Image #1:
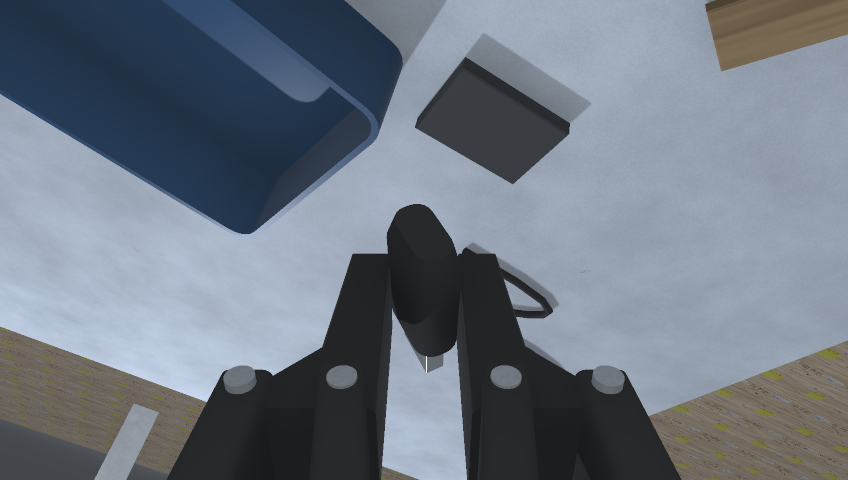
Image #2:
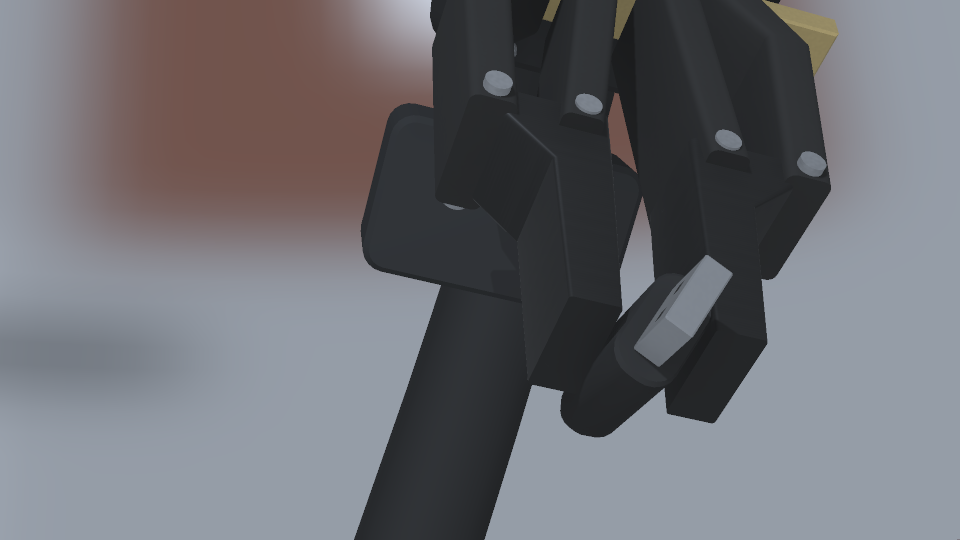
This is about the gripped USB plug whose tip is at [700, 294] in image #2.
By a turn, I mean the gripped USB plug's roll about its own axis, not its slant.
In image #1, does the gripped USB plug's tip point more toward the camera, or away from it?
Away

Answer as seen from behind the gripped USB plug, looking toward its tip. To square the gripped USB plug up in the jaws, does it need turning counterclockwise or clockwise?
Clockwise
